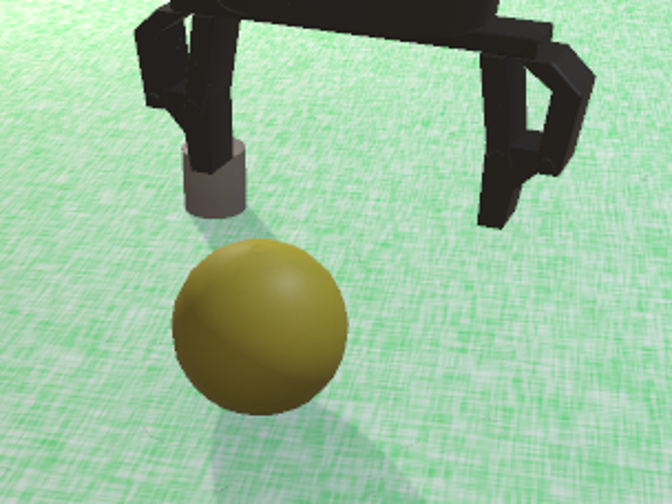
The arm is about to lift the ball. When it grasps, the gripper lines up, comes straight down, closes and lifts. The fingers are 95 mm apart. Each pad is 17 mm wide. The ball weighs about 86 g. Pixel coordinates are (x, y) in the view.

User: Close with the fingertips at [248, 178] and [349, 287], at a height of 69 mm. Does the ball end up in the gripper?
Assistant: No
